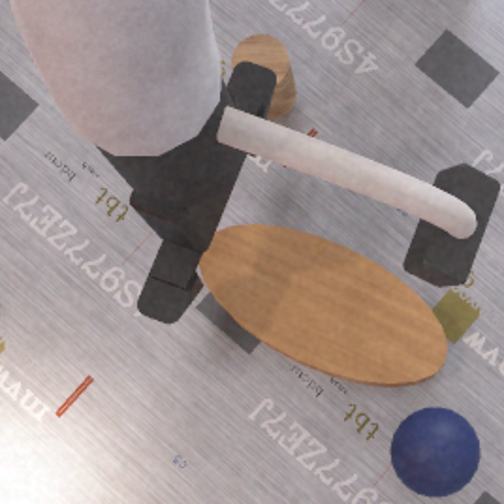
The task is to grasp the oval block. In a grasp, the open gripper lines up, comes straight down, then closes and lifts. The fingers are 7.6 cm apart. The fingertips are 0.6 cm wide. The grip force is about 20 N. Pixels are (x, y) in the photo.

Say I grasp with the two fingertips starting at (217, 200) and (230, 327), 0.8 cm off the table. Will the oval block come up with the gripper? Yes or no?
No
